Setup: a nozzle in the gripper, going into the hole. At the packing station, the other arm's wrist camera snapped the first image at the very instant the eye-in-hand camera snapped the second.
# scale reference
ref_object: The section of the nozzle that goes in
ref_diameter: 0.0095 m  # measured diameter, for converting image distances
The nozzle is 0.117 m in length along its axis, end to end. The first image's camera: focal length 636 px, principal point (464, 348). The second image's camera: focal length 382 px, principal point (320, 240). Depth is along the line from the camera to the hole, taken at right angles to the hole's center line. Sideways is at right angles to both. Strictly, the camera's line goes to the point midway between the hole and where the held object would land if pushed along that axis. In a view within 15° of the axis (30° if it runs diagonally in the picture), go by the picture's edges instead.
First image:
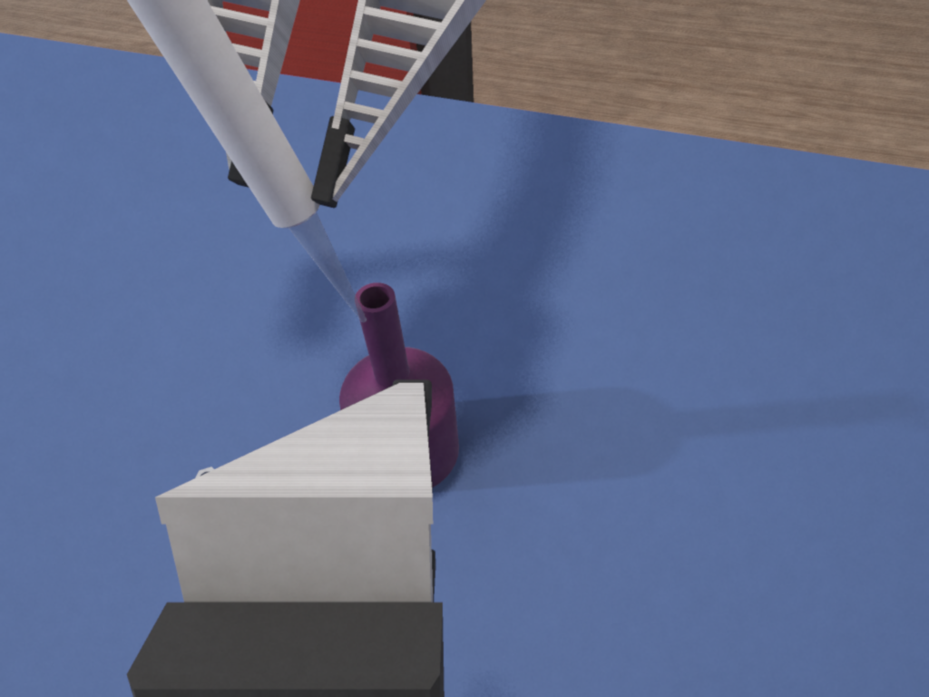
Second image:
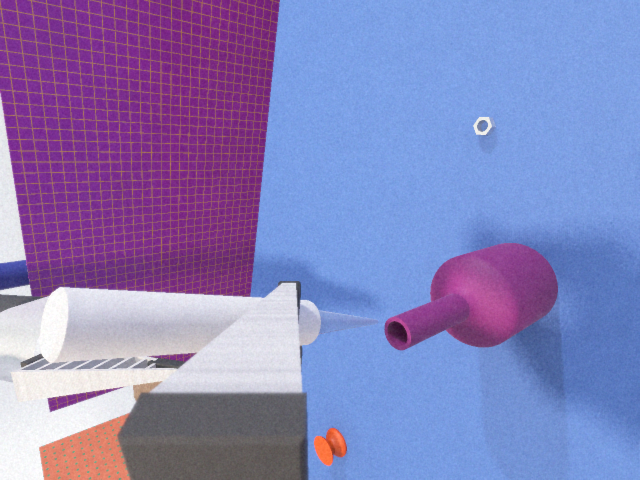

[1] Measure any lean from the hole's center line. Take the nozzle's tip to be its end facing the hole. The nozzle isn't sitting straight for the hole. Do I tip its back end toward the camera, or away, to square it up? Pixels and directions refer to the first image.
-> Toward
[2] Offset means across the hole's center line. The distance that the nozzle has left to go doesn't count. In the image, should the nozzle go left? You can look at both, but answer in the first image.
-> No
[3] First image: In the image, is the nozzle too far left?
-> Yes
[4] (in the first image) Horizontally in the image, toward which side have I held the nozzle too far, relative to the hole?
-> The left.
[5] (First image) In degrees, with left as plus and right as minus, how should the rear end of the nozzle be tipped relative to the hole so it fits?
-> -14°
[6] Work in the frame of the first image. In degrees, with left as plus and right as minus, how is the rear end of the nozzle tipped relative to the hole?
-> +14°
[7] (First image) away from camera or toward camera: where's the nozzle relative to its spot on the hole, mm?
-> toward camera, 9.5 mm
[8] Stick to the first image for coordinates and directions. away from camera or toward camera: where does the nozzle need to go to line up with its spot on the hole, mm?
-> away from camera, 9.5 mm
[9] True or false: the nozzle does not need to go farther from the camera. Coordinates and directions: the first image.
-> False
